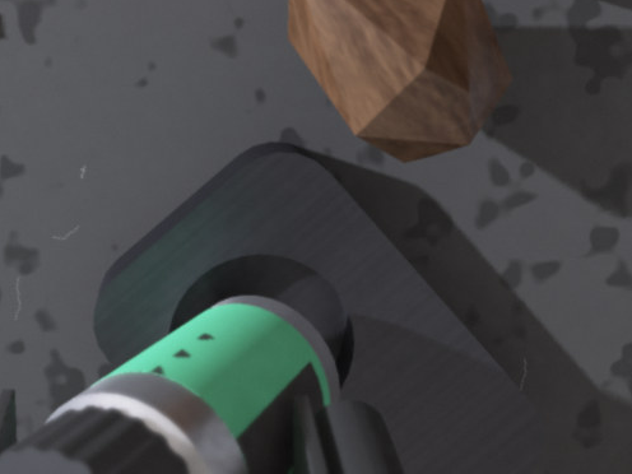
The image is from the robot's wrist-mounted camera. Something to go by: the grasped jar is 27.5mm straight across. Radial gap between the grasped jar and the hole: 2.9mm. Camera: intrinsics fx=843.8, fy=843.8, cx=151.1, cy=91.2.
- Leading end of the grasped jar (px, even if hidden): (263, 372)
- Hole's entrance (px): (260, 344)
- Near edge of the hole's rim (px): (237, 257)
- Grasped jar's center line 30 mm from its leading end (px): (184, 447)
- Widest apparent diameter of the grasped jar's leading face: 146 px
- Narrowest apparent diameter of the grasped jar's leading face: 120 px
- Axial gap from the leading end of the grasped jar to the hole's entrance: 8.0 mm
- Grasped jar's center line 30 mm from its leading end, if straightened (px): (289, 471)
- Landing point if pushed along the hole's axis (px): (258, 353)
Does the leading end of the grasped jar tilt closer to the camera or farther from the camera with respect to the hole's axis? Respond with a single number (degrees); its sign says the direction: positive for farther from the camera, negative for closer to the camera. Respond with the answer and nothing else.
11
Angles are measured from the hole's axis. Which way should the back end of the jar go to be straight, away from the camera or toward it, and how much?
Away from the camera, 11 degrees.
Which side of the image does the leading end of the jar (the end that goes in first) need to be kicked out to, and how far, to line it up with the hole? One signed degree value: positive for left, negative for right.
26°
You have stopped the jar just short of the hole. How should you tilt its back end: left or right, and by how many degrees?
Right, 26°
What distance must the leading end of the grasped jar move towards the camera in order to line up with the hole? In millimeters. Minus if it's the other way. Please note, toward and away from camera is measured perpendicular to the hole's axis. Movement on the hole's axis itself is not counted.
1.4
